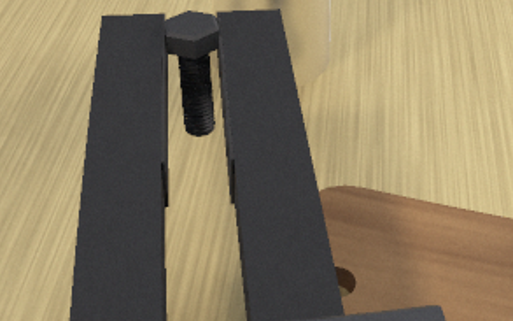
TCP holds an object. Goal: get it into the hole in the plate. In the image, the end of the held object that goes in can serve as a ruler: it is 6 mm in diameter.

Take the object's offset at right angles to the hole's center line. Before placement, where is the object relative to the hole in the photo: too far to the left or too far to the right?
It's too far to the left.
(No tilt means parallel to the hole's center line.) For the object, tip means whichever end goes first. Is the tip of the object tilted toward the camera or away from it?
toward
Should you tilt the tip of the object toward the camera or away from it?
away
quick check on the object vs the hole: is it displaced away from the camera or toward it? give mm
away from the camera, 30 mm
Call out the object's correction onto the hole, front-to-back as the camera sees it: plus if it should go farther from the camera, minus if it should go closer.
-30 mm
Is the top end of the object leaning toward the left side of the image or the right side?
Left side
